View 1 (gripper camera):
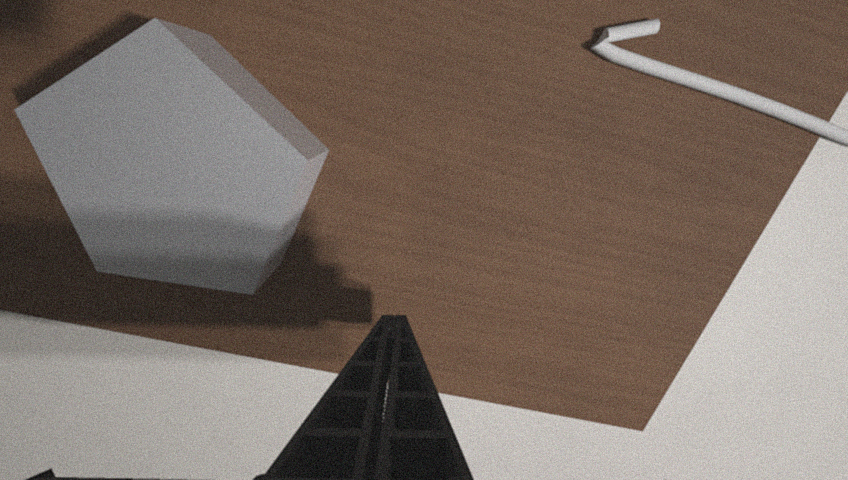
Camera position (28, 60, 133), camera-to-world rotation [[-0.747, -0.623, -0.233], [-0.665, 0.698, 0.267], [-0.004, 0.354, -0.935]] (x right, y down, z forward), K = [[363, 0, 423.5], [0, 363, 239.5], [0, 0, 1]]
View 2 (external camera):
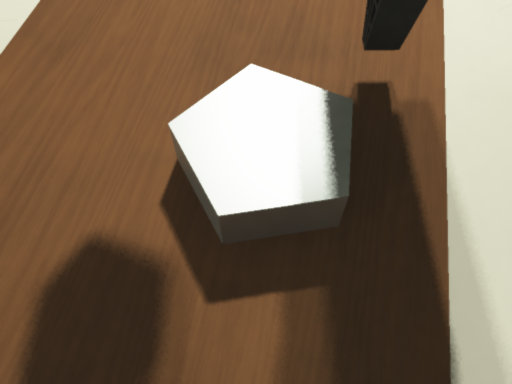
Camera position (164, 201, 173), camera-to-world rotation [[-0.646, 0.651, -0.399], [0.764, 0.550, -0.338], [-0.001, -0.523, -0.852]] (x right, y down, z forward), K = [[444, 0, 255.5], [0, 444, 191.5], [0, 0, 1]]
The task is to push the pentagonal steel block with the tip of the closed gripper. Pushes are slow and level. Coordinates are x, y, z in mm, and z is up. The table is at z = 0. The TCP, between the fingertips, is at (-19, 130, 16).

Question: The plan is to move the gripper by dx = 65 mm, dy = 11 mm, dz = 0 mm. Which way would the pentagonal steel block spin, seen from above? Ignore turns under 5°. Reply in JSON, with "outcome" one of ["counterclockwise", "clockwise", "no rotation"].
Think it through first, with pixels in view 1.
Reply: The push goes from (394, 334) to (231, 249).
In view 1, it goes mostly left.
The center of mass is at (193, 173). Projected to the push's height, it's at (186, 175).
The push's line passes below the center of mass.
Pushing left, below the center of mass, turns it clockwise.
Answer: {"outcome": "clockwise"}
